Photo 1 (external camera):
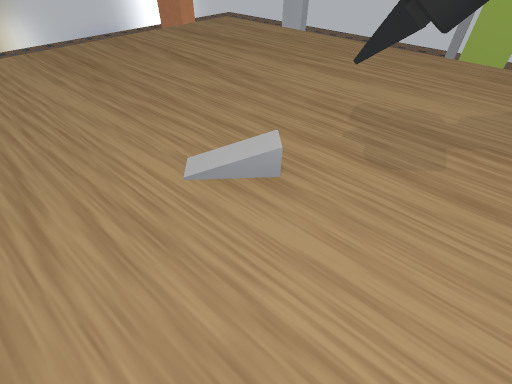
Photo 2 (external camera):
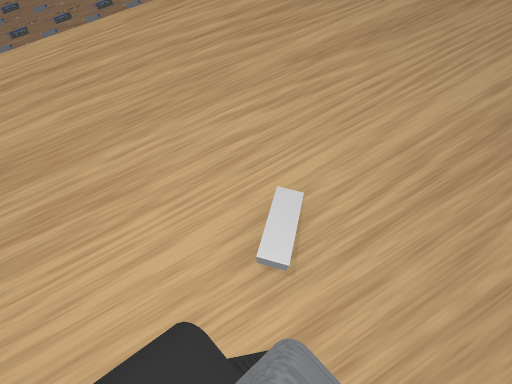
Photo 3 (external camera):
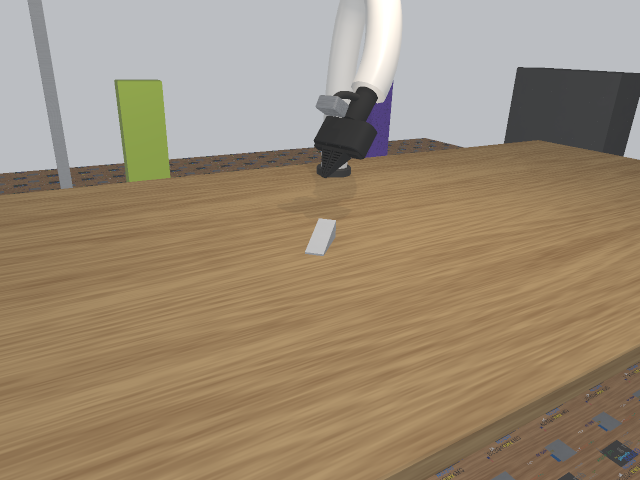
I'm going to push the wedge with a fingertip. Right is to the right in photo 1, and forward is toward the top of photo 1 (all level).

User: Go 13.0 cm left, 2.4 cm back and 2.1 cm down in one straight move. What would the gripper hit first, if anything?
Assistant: Nothing
